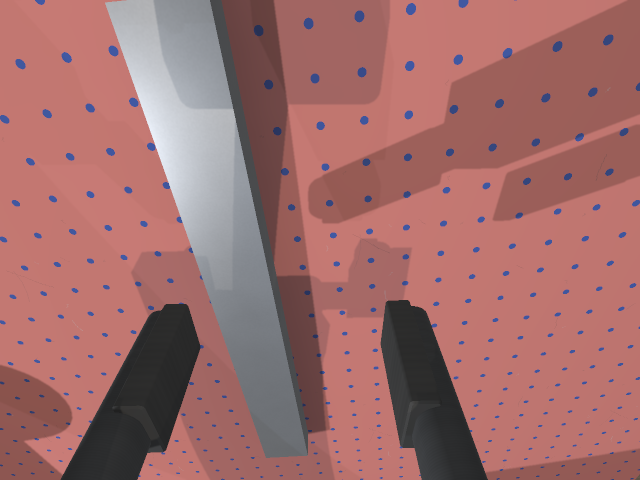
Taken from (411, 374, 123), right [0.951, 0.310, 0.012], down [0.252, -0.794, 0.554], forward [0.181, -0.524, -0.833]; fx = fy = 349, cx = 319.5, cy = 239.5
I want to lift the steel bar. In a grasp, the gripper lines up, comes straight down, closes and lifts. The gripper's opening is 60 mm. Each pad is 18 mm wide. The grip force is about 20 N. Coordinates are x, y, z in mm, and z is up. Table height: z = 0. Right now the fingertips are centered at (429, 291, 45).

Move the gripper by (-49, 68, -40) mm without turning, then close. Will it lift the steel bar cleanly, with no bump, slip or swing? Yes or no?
No

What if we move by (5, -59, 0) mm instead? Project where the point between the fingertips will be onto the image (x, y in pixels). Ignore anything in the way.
(264, 422)

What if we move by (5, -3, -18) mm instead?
(303, 296)

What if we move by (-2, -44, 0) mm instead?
(253, 400)
